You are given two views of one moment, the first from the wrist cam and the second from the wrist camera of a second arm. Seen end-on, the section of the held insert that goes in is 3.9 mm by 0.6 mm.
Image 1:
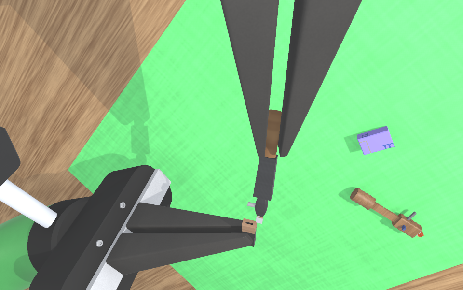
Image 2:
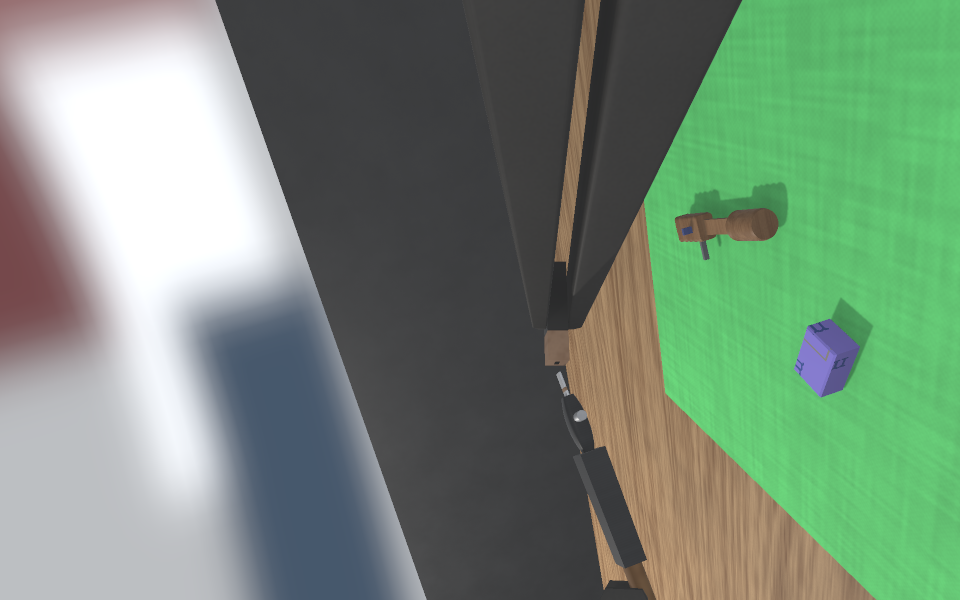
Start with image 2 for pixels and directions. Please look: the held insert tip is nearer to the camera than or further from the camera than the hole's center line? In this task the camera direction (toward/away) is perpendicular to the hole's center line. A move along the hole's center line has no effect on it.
Further
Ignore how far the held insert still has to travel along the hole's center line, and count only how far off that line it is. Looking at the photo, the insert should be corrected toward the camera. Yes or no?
Yes
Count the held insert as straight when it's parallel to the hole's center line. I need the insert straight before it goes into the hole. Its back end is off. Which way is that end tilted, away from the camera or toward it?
Away from the camera.
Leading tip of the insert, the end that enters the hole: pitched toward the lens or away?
Toward the lens
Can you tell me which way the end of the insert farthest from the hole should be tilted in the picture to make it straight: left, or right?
Left
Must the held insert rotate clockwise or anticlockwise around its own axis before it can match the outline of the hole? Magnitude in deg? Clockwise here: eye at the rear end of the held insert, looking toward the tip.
Unclear from this view: probably between 11 degrees clockwise and 18 degrees anticlockwise. A closer look or another angle would help.
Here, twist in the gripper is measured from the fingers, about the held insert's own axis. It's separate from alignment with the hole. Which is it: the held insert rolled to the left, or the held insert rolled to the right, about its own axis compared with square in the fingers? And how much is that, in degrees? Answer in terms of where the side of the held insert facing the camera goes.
Hard to tell from this view: somewhere between 2 degrees right and 31 degrees right. I'd look again from closer, or from another side.
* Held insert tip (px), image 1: [258, 222]
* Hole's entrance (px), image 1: [249, 223]
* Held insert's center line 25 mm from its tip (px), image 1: [264, 187]
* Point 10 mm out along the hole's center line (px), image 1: [249, 214]
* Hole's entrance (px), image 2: [557, 362]
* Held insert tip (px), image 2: [558, 373]
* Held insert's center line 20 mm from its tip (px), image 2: [588, 452]
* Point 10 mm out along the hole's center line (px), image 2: [558, 405]
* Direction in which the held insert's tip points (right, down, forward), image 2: [-0.33, -0.91, 0.25]
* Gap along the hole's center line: 1.5 mm
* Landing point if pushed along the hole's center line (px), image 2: [558, 366]
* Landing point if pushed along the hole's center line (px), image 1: [258, 224]
